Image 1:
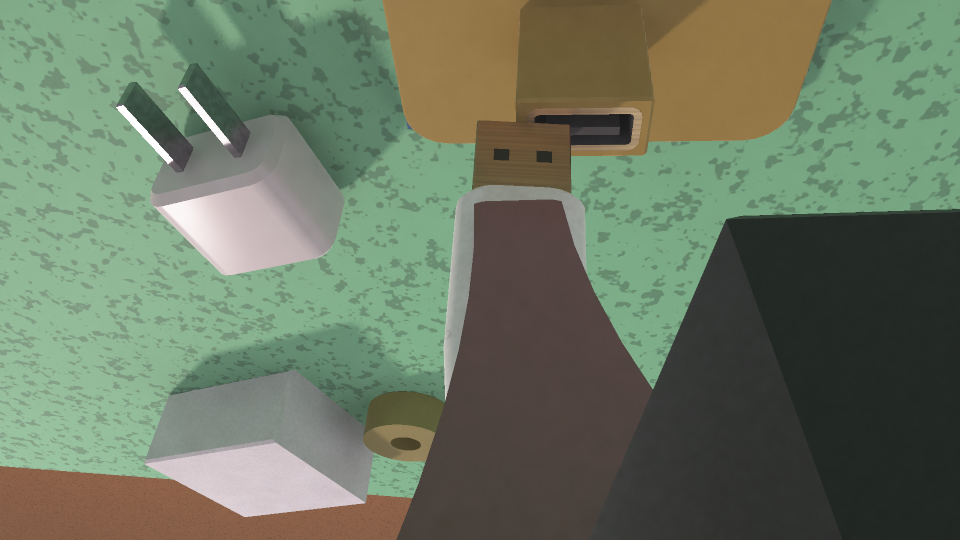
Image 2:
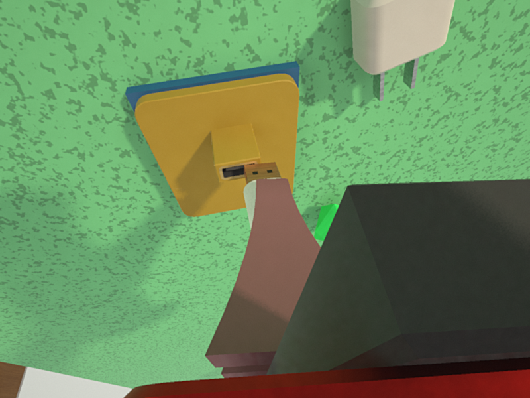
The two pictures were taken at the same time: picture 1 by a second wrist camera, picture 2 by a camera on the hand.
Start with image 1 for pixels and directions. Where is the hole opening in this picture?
(583, 129)
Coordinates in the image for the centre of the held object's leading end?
(522, 132)
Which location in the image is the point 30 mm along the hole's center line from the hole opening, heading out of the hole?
(591, 321)
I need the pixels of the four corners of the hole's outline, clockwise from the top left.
(534, 115), (634, 113), (630, 144), (534, 145)
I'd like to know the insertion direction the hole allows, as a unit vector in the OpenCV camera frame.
[0.06, -0.78, 0.62]
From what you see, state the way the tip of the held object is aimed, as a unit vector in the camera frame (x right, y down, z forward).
[0.05, -0.86, 0.51]
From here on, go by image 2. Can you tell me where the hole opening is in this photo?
(239, 170)
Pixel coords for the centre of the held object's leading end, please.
(259, 167)
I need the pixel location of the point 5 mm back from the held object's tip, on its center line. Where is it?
(262, 176)
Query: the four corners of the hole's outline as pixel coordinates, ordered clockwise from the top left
(221, 168), (255, 162), (256, 172), (223, 178)
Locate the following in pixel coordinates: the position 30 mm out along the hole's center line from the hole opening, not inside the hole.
(252, 238)
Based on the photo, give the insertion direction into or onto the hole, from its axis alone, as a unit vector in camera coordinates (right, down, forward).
[-0.18, -0.78, 0.61]
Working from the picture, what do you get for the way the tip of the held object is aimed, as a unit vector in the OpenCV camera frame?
[-0.17, -0.69, 0.70]
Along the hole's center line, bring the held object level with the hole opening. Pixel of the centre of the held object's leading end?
(259, 167)
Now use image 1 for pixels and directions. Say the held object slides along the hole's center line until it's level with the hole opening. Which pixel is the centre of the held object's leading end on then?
(522, 130)
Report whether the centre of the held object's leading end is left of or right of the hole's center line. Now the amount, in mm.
7.8 mm left
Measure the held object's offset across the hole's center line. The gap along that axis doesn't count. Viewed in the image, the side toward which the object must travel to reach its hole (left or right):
Right
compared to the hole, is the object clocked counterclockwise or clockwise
clockwise
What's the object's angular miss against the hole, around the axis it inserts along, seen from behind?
5 degrees clockwise
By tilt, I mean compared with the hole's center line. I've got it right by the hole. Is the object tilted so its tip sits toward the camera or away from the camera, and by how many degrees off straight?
Tip toward the camera, 8°
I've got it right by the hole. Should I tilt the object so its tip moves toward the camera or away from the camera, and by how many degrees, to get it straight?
Tip away from the camera, 8°
